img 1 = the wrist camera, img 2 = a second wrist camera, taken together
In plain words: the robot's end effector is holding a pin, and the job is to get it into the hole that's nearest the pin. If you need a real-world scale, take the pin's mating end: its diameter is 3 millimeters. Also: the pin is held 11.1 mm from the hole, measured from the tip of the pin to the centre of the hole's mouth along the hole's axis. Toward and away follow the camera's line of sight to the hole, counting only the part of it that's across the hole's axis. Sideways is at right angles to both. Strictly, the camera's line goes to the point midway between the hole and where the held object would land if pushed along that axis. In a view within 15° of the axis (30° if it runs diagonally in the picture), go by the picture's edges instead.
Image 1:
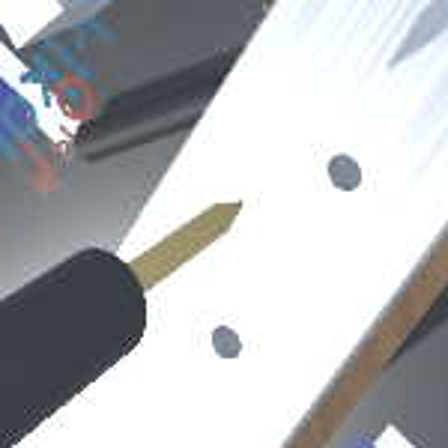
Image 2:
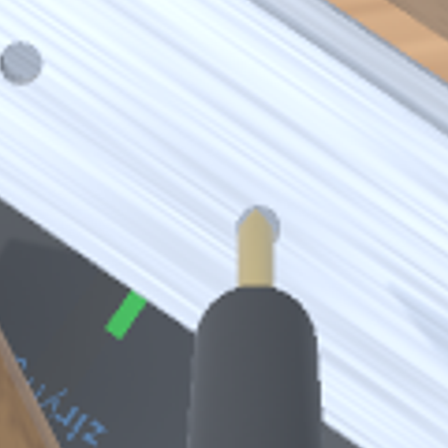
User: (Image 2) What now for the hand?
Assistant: Tilt the pin's tail end 2° left, pivoting on its tip. Move the pin 6.1 mm to the far side. Then slide it straight in.
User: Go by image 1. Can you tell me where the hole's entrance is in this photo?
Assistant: (344, 172)
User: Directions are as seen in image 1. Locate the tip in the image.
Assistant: (241, 202)
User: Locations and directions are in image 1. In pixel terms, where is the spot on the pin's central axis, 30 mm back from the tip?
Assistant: (46, 342)
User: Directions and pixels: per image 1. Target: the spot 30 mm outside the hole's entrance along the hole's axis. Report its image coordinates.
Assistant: (192, 308)
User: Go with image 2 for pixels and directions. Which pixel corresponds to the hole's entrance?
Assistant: (258, 227)
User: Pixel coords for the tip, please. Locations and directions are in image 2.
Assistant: (255, 211)
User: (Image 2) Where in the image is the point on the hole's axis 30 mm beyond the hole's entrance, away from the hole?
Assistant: (242, 400)
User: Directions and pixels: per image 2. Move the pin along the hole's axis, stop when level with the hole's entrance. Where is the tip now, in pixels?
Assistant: (260, 161)
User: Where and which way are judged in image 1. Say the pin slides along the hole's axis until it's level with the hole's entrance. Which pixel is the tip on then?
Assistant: (293, 161)
